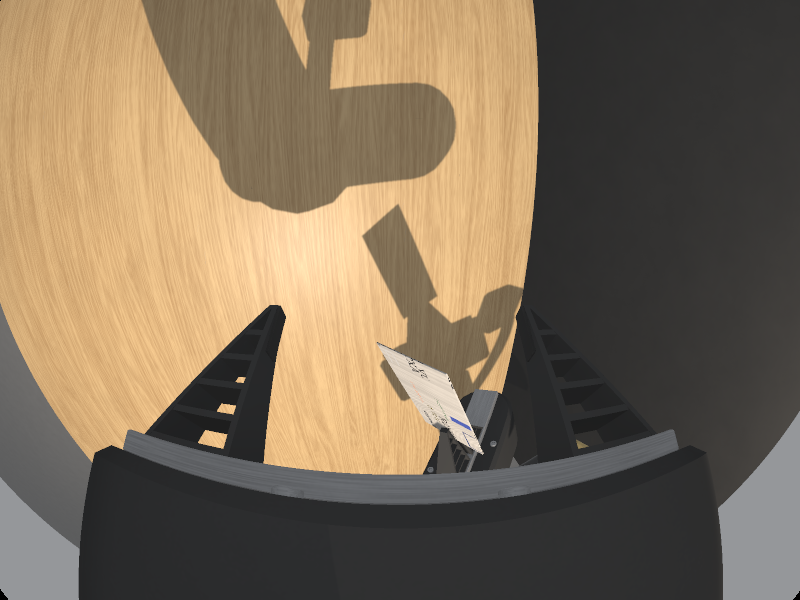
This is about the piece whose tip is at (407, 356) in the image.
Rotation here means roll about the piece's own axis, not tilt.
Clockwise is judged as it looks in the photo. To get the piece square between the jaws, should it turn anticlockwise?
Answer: Yes
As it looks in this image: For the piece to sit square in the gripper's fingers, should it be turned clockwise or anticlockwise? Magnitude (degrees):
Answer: Anticlockwise, 18 degrees
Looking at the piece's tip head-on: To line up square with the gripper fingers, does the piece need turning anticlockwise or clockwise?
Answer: Anticlockwise
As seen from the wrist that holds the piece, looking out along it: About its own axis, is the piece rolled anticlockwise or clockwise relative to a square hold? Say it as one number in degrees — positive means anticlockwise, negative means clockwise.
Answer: +18
